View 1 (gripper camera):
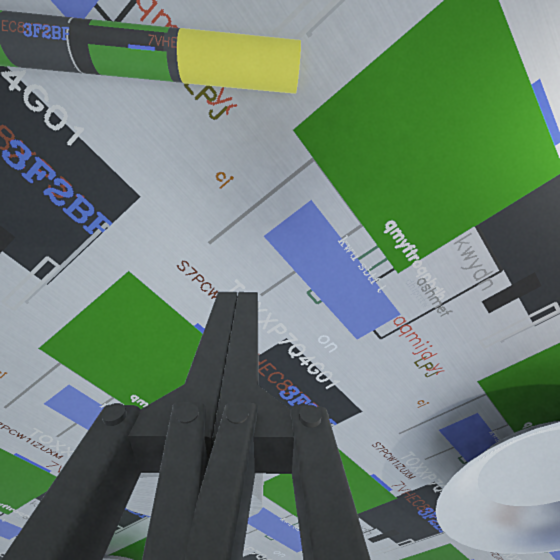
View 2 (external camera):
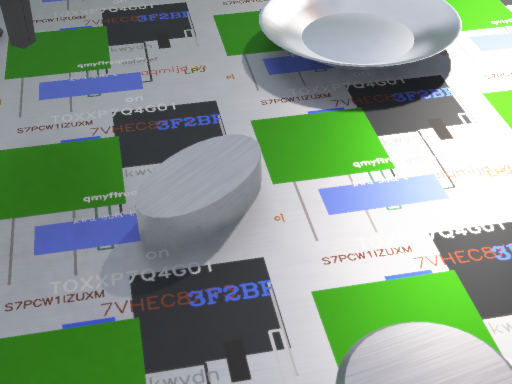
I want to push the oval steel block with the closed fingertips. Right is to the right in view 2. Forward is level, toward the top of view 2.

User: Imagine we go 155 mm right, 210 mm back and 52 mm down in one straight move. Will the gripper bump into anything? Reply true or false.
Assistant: true
